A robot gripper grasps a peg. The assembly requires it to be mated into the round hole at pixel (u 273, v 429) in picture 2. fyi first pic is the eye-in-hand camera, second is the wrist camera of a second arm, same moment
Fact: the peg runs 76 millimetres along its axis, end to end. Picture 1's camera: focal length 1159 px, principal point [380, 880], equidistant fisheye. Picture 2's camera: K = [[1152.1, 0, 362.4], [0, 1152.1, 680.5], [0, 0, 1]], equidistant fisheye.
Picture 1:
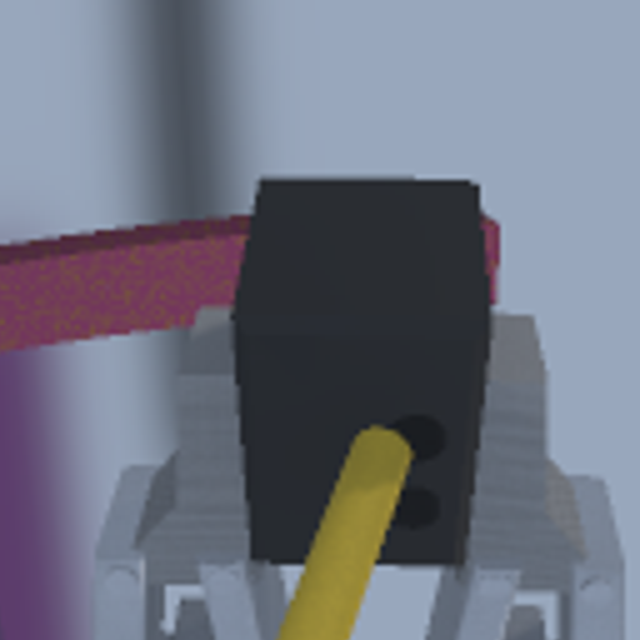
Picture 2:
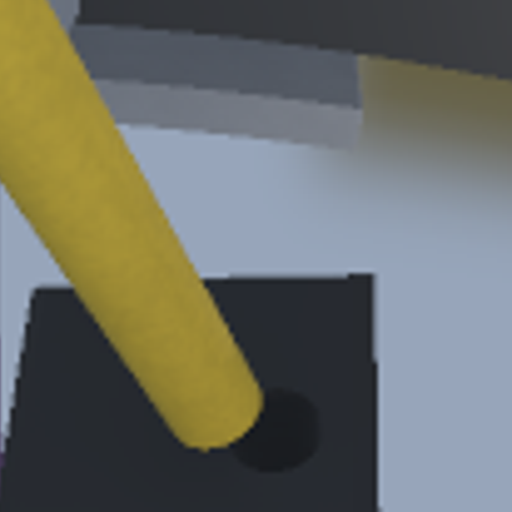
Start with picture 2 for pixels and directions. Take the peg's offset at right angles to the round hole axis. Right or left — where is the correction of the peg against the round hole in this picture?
Right
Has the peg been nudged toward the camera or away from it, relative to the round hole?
Away from it
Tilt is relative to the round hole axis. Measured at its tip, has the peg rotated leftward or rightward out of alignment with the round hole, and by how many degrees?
Rightward, 13°
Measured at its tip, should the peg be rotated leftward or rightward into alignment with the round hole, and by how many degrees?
Leftward, 13°
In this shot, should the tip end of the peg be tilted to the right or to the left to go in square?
It should be tilted to the left.
